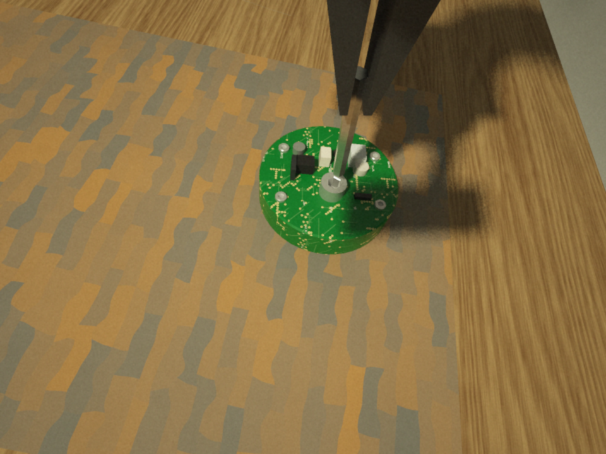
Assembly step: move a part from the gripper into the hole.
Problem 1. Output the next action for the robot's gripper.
Tilt the part's top 3° right and 13° away from the camera, pivoting on its leading end. Move the part 2 mm away from the camera. Then push it straight in.
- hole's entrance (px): (334, 182)
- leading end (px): (338, 171)
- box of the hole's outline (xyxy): [328, 177, 340, 187]
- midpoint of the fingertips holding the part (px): (354, 99)
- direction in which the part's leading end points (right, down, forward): [0.00, 0.31, 0.95]
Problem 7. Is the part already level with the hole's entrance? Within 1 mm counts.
no
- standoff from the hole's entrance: 11 mm
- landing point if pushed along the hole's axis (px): (334, 185)
